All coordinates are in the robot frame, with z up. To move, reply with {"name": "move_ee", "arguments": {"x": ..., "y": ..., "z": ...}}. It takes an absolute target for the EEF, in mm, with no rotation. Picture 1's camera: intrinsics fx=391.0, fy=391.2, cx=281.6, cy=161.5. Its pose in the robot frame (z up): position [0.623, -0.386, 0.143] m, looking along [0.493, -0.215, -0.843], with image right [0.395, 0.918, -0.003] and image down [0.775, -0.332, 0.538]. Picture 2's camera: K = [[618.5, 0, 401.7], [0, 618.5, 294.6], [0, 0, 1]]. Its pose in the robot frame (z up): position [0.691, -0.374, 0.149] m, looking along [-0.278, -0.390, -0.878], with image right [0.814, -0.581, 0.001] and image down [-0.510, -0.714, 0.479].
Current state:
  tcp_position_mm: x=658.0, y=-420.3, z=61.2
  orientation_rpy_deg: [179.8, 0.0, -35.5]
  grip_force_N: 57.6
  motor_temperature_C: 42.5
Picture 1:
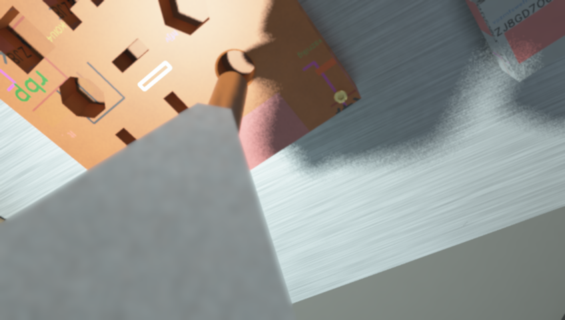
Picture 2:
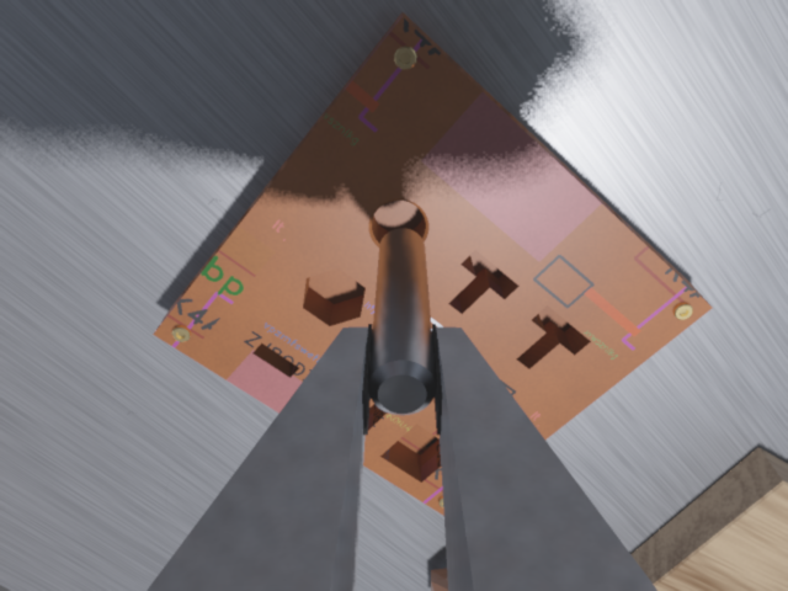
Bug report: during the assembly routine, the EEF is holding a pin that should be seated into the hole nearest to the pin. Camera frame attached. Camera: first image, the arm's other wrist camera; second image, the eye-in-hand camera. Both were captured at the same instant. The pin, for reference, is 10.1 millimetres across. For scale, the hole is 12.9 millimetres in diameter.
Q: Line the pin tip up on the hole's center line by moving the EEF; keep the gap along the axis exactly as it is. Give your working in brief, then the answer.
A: Now at x=658.0, y=-420.3, z=61.2
Move by x=-0.9, y=0.1, z=0.0
x: 658.0 - 0.9 = 657.1
y: -420.3 + 0.1 = -420.2
z: 61.2 + 0.0 = 61.2
Answer: {"name": "move_ee", "arguments": {"x": 657.1, "y": -420.2, "z": 61.2}}
